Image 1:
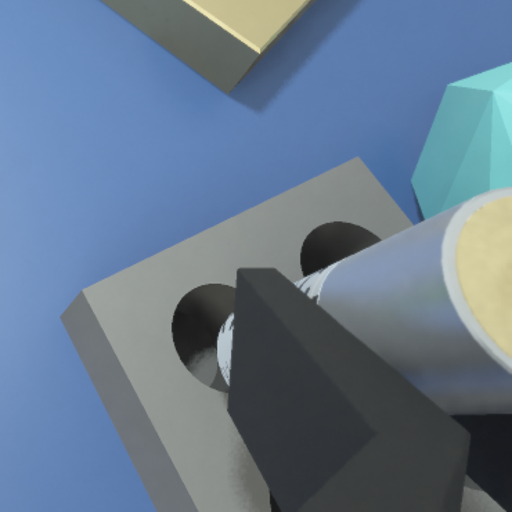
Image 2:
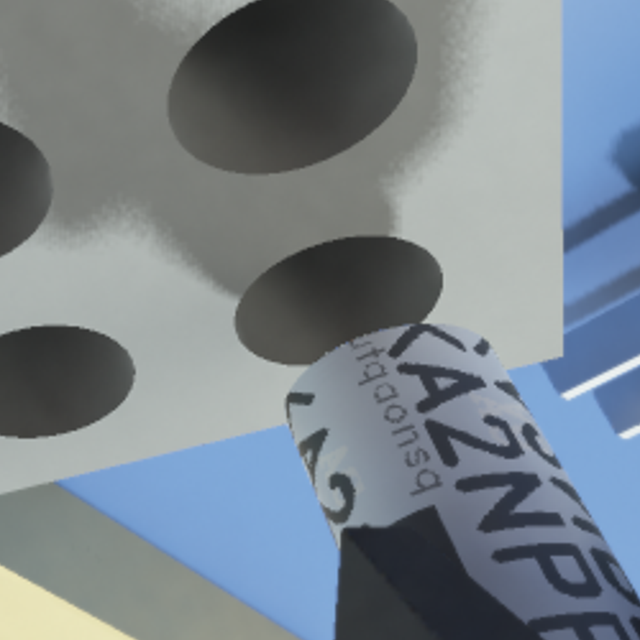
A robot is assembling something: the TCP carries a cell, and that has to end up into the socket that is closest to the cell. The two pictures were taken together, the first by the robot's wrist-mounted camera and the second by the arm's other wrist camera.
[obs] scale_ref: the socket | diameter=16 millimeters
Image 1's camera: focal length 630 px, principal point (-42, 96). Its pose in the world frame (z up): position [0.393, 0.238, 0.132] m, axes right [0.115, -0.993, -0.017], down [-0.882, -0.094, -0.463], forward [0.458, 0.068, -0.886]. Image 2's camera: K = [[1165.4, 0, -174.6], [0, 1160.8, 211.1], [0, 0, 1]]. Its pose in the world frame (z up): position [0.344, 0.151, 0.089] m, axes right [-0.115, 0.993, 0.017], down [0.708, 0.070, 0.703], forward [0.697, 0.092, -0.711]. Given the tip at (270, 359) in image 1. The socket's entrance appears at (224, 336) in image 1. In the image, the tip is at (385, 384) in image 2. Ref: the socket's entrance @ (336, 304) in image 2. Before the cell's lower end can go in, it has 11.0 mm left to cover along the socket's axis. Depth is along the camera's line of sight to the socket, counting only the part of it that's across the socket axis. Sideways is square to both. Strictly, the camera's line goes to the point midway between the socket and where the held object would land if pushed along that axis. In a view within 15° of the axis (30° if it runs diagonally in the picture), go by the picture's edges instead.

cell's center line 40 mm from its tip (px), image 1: (464, 313)
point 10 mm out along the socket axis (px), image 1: (249, 327)
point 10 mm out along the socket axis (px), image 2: (381, 408)
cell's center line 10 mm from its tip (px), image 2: (447, 510)
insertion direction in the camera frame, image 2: [-0.02, -0.70, 0.71]
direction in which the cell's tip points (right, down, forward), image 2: [-0.05, -0.70, 0.71]
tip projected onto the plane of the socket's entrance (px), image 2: (334, 269)
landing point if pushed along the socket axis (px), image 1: (239, 366)
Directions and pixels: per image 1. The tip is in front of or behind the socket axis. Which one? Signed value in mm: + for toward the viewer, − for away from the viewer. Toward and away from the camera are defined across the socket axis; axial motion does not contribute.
-0.4
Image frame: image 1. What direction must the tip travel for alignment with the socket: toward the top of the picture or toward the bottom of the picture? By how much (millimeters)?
up, 4.5 mm
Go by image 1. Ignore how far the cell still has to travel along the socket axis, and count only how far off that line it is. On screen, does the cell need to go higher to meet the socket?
Yes
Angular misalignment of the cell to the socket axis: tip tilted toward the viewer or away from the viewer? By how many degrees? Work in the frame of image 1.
away, 2.1°
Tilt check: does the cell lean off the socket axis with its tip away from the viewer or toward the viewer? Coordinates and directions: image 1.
away
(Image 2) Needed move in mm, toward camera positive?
-4.4 mm
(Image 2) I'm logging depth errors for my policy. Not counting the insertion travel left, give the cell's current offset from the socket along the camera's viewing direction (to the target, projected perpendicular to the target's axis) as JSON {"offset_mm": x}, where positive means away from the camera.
{"offset_mm": -4.4}
